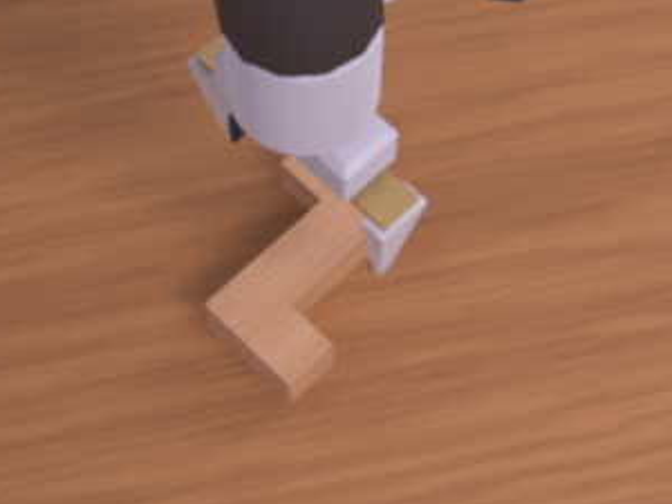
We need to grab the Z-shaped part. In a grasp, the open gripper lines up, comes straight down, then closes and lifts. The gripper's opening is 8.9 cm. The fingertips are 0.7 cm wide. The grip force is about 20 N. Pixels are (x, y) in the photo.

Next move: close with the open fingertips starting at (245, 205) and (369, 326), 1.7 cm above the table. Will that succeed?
Yes
